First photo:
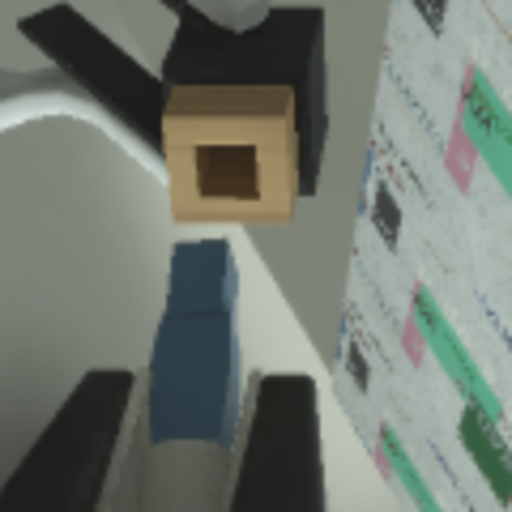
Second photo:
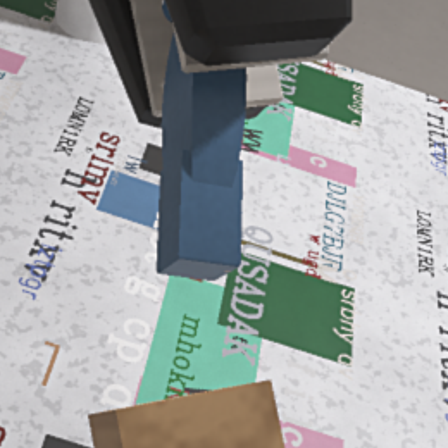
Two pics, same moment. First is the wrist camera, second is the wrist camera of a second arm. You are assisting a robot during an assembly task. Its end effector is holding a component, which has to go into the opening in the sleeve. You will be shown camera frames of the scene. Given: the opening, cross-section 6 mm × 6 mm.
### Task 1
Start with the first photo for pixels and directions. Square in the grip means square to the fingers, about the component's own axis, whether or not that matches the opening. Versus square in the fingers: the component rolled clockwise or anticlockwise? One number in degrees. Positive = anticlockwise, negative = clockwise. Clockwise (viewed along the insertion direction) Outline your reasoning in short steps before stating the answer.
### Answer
Across its tip, its midline runs from (179, 260) to (233, 255)
Square in the fingers, that would run from (179, 258) to (234, 257)
So it's rolled about 5° anticlockwise
Answer: +5
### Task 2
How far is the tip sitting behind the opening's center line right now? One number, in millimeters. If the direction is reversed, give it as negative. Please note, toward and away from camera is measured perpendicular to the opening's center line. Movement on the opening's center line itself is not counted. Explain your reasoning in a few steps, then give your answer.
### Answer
The first photo: tip at (206, 257), opening at (227, 171)
The second photo: tip at (197, 270), opening at (173, 398)
Let g be the gap along the axis, d the offset away from the first photo's camera, and s the offset to the right in the first photo
s ≈ 0.4 mm
In the first photo it looks 8.3 mm out along the axis: 0.52 g + 0.85 d = 8.3
In the second photo it looks 9.7 mm out along the axis: 1.0 g + 0.01 s = 9.7
Solving: g = 9.7 mm, d = 3.8 mm
Answer: +3.8
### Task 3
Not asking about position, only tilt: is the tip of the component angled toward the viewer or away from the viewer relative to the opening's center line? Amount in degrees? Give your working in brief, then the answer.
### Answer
If it were straight, the component would be seen about 35° from end-on
It's seen about 48° from end-on
Its tail end leans 48 - 35 = 13° away from the viewer, so its tip points toward the viewer
Answer: toward, 13 degrees
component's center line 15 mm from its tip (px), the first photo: (195, 383)
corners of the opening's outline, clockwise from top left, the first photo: (194, 144), (255, 145), (259, 198), (199, 197)
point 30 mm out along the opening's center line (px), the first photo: (175, 355)
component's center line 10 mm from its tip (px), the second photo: (201, 154)
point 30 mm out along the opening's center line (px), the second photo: (104, 39)
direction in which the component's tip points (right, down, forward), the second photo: [-0.04, 0.98, -0.21]
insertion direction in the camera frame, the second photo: [0.19, 0.98, -0.09]
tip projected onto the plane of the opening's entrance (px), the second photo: (221, 388)
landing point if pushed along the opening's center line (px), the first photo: (221, 204)
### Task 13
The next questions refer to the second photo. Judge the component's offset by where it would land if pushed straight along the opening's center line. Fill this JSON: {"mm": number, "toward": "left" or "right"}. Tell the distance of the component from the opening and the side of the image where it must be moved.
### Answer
{"mm": 3.8, "toward": "left"}
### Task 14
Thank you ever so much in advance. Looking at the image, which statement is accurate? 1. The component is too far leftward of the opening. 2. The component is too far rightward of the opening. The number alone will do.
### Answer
2
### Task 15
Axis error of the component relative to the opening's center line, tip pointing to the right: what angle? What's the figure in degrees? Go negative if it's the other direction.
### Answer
-13
